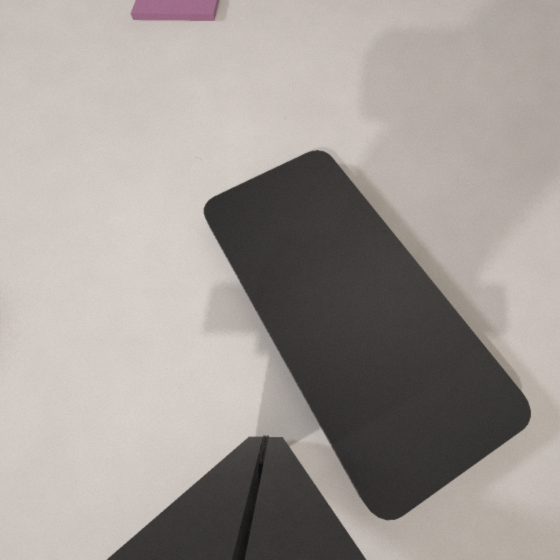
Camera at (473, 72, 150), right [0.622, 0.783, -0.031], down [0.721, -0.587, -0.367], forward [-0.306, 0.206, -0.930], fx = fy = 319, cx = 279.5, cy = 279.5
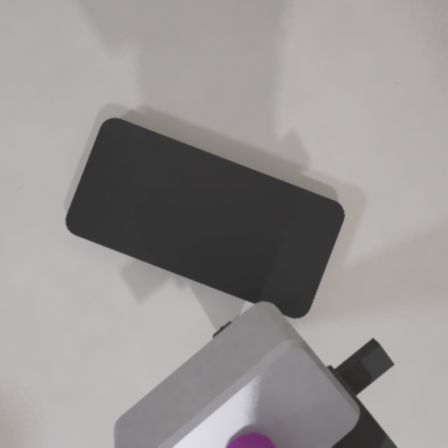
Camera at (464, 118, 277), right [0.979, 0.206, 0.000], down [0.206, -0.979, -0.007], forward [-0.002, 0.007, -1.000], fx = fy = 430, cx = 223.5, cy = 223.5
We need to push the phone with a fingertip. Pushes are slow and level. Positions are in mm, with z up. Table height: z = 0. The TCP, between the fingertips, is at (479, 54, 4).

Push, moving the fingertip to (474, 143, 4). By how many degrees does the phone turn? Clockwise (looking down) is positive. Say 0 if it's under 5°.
-36

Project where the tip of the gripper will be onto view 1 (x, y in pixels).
(409, 307)
